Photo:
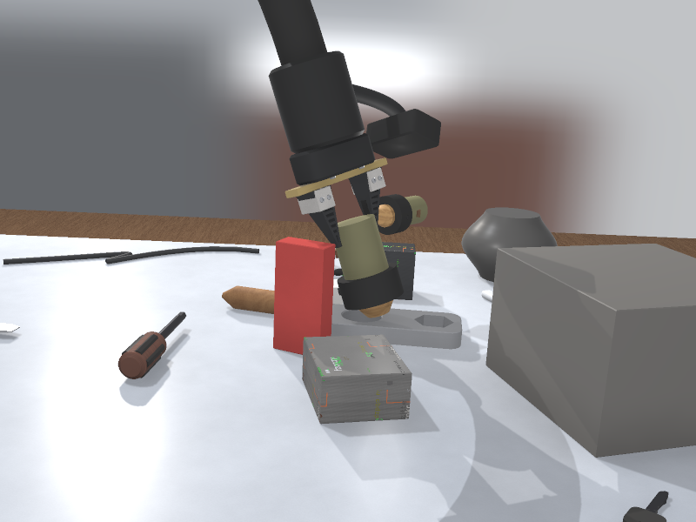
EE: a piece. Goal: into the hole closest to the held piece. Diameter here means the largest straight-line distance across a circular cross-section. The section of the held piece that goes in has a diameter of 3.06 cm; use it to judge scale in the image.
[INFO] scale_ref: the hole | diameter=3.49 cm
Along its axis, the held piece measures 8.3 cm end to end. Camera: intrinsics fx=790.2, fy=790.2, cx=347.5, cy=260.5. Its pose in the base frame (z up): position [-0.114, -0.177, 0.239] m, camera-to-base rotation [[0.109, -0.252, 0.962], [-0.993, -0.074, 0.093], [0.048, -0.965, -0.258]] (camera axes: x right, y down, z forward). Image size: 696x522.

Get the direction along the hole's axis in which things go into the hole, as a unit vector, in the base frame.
[0.00, 0.00, -1.00]

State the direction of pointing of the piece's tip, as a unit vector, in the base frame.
[-0.04, -0.33, -0.94]

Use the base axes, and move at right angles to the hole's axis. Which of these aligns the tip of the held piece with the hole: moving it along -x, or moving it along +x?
+x
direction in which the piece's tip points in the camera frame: [0.28, 0.95, 0.17]

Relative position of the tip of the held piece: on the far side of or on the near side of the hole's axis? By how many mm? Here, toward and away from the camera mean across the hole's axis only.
Hard to tell from this view: probably between 17.0 mm to the near side and 5.0 mm to the near side. A closer look or another angle would help.
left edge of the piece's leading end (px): (367, 316)
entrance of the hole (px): (361, 315)
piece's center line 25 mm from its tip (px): (370, 286)
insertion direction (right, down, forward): [-0.05, 0.96, 0.26]
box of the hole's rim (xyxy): [342, 308, 381, 321]

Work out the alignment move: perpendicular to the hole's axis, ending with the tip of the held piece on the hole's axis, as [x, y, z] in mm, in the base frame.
[11.3, 15.0, 0.0]
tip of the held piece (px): (378, 313)

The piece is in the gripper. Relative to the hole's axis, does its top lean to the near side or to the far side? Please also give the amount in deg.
far side, 4 degrees

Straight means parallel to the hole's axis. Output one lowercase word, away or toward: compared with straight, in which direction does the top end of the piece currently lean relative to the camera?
away
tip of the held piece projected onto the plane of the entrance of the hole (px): (378, 320)

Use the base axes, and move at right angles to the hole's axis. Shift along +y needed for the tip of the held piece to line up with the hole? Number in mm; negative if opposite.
15.0

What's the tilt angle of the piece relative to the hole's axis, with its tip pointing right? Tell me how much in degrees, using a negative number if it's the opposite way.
19
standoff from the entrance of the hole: 6.5 mm
